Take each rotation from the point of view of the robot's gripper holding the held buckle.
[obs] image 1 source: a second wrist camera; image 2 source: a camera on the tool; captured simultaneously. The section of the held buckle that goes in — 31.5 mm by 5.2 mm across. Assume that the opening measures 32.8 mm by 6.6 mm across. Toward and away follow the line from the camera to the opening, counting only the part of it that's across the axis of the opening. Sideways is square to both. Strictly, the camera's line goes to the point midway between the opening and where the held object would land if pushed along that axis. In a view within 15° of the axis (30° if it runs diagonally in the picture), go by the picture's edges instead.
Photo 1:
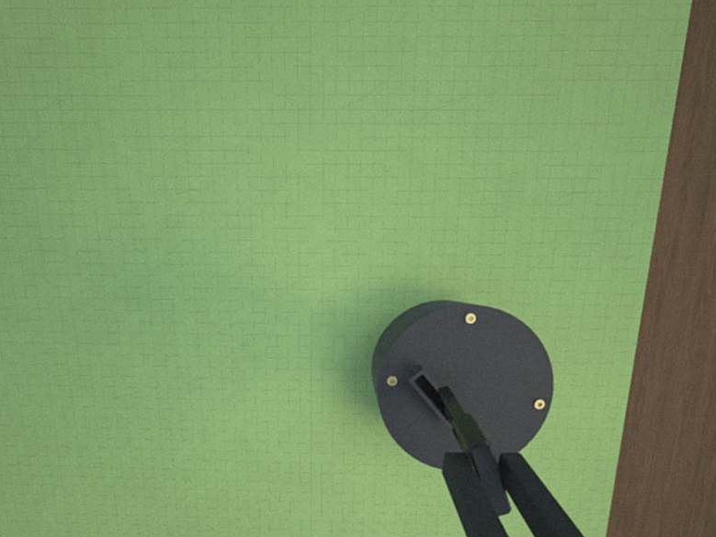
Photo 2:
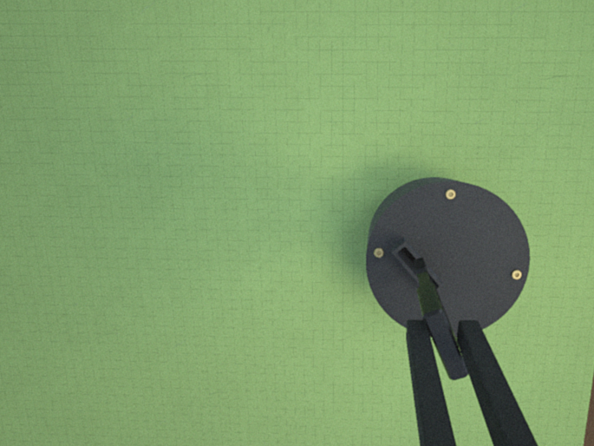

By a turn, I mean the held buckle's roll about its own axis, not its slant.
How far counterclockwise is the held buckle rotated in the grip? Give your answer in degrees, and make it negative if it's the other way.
+22
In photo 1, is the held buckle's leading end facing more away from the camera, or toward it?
Away
